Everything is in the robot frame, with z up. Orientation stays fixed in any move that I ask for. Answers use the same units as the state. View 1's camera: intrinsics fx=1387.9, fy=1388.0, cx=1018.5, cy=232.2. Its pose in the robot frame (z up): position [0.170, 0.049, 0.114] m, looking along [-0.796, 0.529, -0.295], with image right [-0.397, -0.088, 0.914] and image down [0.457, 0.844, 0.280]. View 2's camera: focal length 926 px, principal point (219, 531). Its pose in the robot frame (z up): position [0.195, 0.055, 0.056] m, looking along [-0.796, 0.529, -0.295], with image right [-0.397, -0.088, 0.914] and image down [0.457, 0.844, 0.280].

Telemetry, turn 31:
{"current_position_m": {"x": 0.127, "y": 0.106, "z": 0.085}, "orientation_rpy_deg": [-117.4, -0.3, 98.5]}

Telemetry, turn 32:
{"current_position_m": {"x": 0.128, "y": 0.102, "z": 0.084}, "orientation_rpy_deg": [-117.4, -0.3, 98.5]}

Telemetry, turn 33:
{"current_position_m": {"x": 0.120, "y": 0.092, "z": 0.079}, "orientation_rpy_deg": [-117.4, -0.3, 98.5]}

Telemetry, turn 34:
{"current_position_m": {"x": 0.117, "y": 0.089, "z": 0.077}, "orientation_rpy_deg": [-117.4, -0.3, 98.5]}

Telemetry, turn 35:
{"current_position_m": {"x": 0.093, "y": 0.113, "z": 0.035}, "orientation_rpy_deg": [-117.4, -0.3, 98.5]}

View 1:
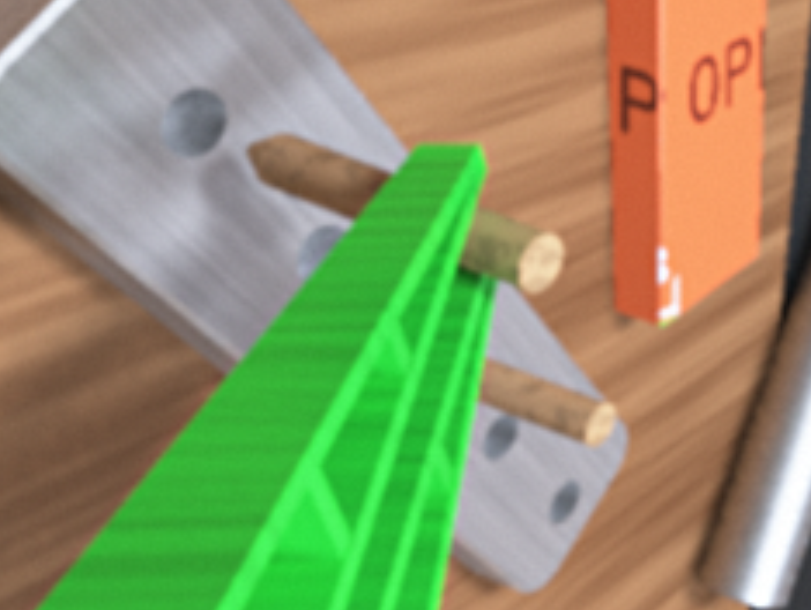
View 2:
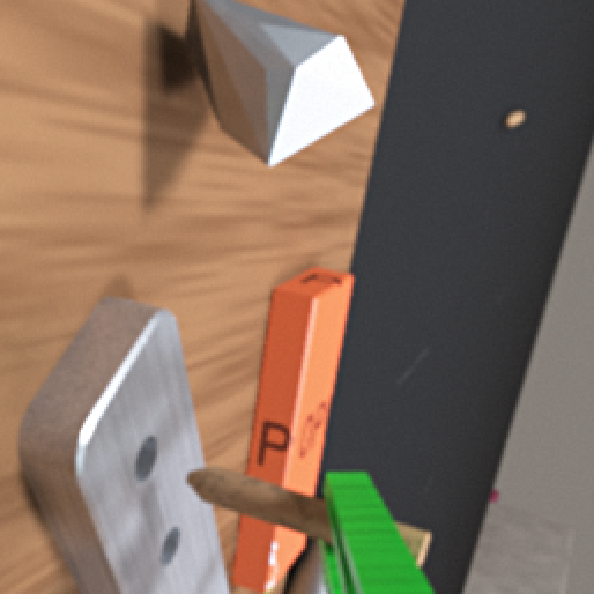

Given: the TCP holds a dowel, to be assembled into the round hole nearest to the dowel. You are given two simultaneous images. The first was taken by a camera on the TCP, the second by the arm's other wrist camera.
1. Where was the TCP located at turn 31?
{"x": 0.127, "y": 0.106, "z": 0.085}
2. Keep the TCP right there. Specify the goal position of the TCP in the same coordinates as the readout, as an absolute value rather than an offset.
{"x": 0.093, "y": 0.113, "z": 0.035}
